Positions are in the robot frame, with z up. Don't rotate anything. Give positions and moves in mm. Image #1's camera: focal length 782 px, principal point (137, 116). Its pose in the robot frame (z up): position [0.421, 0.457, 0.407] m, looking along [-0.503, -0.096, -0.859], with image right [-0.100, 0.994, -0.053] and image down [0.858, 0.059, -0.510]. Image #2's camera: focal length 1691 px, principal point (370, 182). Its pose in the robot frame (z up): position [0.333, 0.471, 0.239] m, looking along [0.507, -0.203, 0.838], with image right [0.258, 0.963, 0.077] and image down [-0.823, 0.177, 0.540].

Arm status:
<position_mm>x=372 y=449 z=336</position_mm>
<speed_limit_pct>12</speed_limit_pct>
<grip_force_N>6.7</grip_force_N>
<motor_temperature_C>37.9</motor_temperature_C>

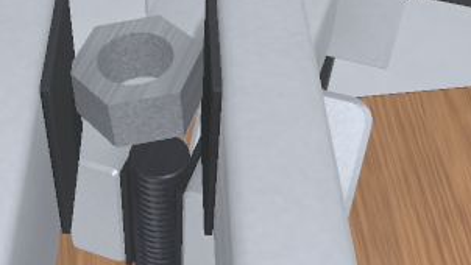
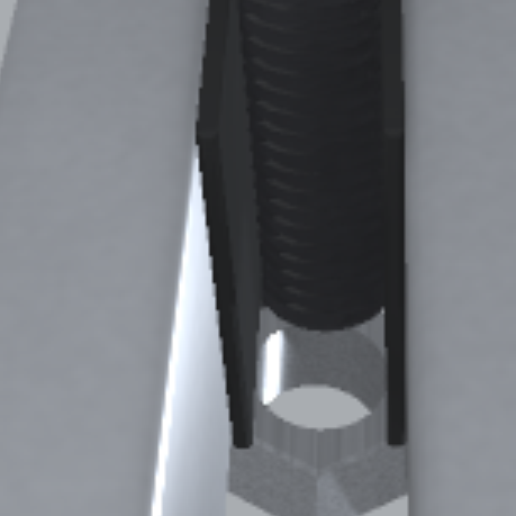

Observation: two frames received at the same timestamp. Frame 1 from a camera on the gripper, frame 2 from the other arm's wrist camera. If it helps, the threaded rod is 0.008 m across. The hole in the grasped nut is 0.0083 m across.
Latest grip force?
6.7 N

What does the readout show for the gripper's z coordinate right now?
336
